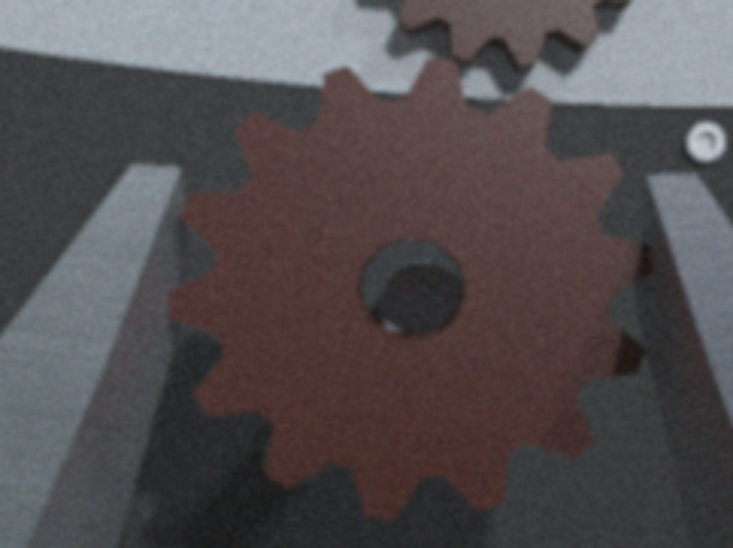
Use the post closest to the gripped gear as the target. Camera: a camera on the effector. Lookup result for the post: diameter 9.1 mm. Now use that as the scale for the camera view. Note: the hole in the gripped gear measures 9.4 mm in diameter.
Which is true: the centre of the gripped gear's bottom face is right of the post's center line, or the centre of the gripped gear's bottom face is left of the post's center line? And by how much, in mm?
1 mm left
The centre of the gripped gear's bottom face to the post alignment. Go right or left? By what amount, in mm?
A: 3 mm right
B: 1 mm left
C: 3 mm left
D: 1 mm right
D
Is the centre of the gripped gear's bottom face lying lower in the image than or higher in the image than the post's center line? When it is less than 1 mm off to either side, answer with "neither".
higher
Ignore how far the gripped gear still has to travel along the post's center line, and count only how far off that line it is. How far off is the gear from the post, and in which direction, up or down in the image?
2 mm up
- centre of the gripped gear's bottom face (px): [411, 287]
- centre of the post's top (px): [424, 305]
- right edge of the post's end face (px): [469, 304]
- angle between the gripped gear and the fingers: 31 degrees
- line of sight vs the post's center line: 2 degrees
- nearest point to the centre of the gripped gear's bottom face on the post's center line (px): [425, 309]
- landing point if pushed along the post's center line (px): [411, 284]
